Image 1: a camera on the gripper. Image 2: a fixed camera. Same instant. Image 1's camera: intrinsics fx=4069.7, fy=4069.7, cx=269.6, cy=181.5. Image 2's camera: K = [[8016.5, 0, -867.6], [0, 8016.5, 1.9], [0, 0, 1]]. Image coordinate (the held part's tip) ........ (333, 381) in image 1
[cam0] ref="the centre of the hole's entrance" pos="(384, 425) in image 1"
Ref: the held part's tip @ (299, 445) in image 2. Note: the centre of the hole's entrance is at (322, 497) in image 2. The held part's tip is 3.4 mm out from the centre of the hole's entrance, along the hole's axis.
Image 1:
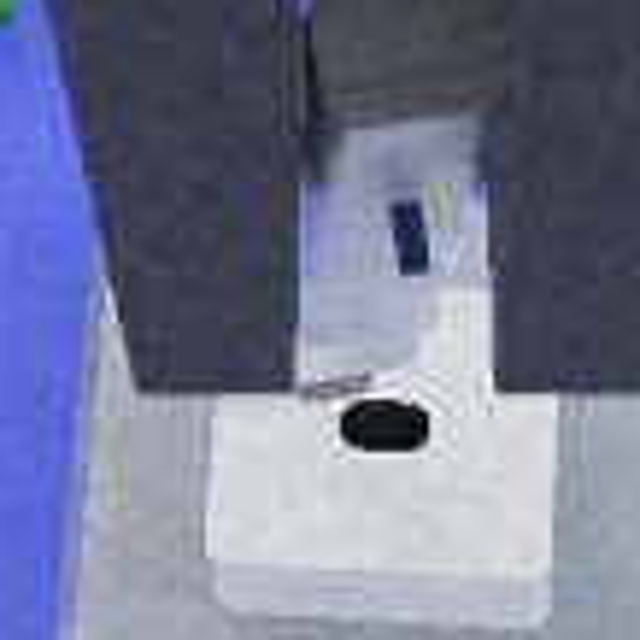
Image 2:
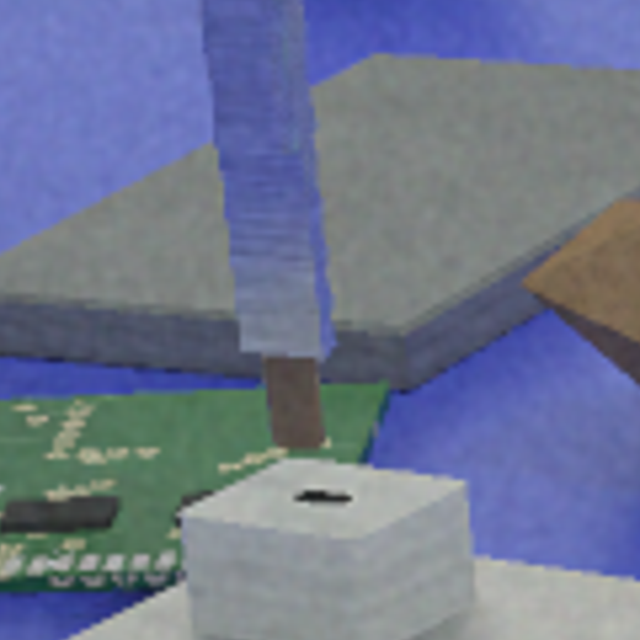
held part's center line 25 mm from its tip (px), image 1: (357, 270)
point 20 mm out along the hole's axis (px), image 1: (368, 280)
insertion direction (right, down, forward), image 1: [0.06, 0.37, 0.93]
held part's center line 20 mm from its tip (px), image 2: (271, 194)
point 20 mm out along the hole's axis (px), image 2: (296, 230)
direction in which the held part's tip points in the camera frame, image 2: [0.15, 0.91, 0.39]
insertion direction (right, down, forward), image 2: [0.13, 0.96, 0.23]
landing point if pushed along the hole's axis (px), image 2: (303, 490)
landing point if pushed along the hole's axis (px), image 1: (336, 404)
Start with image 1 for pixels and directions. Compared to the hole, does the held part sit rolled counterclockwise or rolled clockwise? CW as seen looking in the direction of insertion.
counterclockwise
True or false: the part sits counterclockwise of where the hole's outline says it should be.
True.
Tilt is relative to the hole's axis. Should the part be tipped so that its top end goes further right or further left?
left
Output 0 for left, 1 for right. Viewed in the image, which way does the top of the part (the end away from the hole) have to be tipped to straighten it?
0
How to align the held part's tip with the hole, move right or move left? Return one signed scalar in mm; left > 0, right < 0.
-2
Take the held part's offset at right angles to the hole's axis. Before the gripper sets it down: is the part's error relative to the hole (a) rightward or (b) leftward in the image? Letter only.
b
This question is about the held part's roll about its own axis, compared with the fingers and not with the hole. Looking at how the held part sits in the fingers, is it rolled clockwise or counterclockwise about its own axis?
counterclockwise
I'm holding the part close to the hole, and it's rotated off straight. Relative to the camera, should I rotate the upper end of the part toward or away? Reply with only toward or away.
away
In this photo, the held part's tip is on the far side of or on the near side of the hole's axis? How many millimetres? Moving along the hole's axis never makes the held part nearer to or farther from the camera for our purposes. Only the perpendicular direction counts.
1 mm to the far side
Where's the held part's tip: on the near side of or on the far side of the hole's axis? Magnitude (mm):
1 mm to the far side
